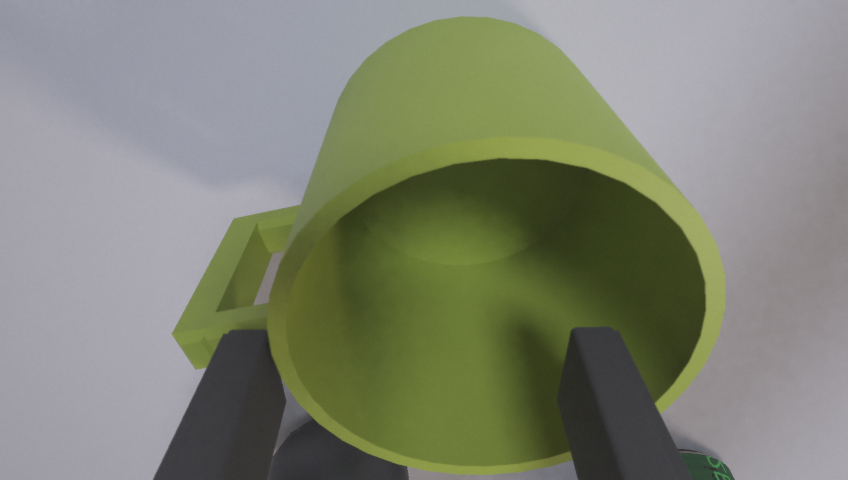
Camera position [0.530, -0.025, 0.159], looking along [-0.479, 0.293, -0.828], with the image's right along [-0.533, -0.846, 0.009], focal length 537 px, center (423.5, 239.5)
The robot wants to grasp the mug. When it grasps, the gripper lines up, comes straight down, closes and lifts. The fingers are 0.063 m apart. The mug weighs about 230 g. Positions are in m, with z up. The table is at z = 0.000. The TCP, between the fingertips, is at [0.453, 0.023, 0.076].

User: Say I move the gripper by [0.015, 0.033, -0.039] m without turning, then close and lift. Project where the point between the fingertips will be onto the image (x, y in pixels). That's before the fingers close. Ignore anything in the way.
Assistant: [294, 275]

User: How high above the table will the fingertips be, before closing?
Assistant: 0.037 m

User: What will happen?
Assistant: It's held firmly, and lifts cleanly.

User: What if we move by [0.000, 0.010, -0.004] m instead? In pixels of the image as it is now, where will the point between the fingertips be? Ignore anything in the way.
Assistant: [384, 368]
